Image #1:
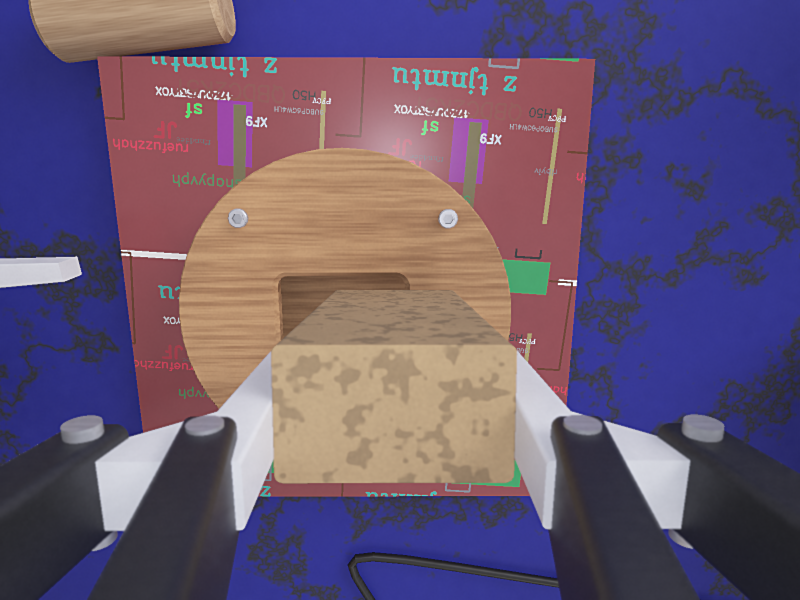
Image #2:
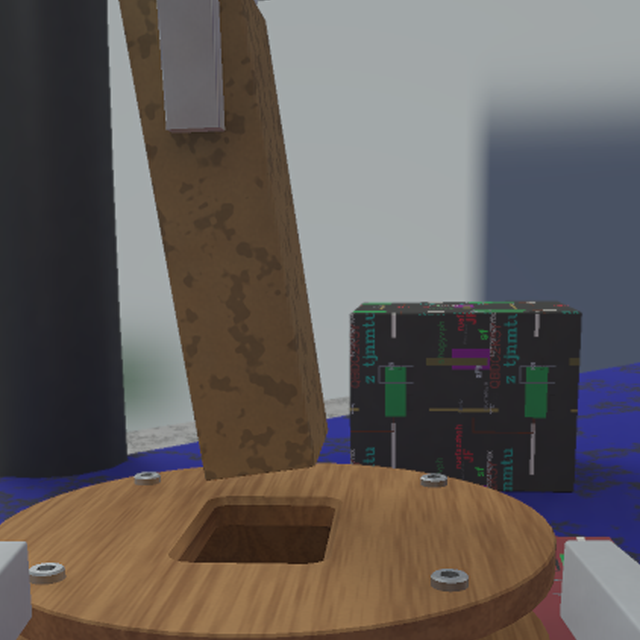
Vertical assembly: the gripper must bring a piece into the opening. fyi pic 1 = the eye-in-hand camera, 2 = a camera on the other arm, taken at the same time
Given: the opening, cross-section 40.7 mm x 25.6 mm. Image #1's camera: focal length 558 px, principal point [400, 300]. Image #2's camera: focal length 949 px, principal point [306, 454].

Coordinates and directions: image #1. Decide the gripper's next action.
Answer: Swing the piece's tail end 8° to the far side, pivoting on its tip. Shift the piece 17 mm left and 3 mm to the far side. Then slide it straight in.
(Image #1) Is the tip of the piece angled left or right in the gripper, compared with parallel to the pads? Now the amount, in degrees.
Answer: 0°
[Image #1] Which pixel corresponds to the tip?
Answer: [394, 324]
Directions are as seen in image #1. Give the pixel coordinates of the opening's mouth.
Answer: [341, 316]
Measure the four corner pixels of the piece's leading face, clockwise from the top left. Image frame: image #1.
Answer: [333, 289], [455, 289], [454, 359], [334, 359]
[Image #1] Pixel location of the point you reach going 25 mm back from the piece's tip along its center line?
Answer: [394, 339]
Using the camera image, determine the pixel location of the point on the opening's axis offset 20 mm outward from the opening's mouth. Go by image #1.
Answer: [335, 335]
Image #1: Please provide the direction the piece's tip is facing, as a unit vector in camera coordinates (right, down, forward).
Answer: [-0.01, -0.11, 0.99]
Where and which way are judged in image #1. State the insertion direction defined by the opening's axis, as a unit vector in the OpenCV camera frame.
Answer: [-0.01, -0.25, 0.97]
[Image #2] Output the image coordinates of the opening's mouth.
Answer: [263, 525]
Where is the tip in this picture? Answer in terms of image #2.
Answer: [271, 453]
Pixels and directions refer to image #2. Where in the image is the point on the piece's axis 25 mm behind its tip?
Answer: [251, 333]
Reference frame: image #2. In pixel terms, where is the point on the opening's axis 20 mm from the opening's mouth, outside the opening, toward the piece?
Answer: [260, 423]
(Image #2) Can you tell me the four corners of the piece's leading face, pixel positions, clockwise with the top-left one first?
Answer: [235, 442], [328, 429], [315, 466], [204, 481]
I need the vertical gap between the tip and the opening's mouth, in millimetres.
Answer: 11
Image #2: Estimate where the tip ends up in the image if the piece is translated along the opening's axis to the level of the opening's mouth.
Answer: [272, 502]
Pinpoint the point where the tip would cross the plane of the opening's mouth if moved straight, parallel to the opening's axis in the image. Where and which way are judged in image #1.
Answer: [394, 315]
